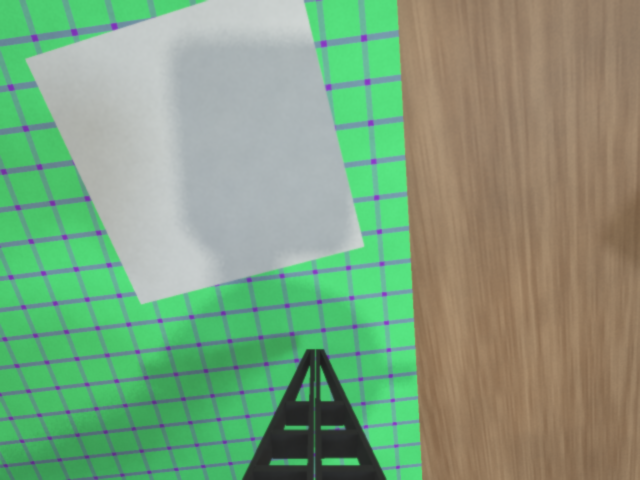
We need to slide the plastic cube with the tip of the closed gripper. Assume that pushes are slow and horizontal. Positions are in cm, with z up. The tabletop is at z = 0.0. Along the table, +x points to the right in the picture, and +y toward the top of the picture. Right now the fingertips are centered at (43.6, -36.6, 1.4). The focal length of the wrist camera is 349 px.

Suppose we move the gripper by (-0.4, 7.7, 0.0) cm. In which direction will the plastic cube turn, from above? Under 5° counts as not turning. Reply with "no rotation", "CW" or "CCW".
CCW

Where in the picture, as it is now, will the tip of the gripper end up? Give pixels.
(301, 135)

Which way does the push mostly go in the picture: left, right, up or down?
up

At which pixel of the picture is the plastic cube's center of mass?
(236, 152)

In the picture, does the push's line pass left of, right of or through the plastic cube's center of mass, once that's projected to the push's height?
Right of it

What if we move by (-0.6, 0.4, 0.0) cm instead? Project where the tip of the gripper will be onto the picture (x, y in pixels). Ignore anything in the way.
(298, 346)
